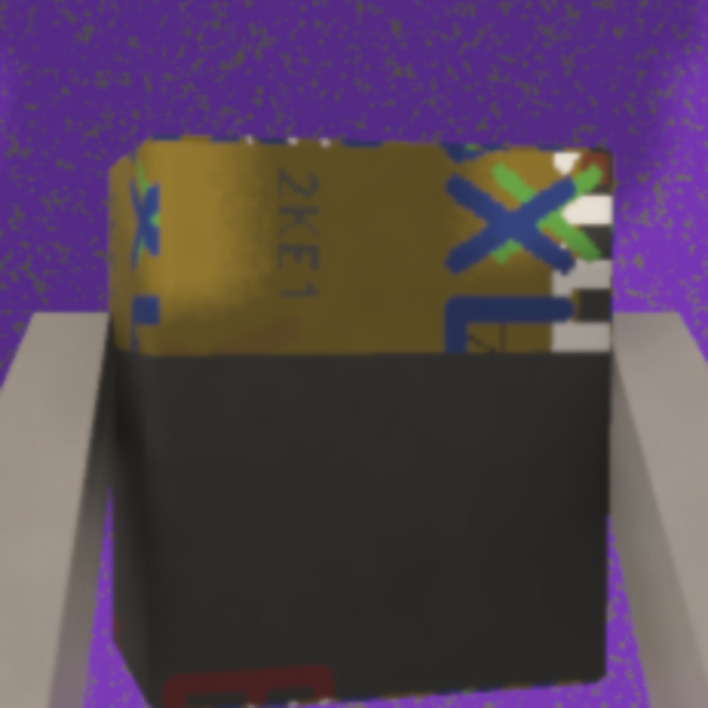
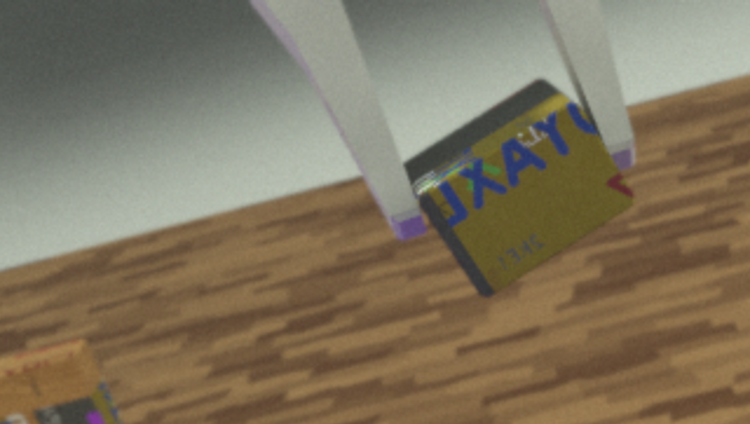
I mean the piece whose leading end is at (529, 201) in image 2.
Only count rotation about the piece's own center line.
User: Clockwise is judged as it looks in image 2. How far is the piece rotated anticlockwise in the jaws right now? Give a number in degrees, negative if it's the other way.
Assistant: 14
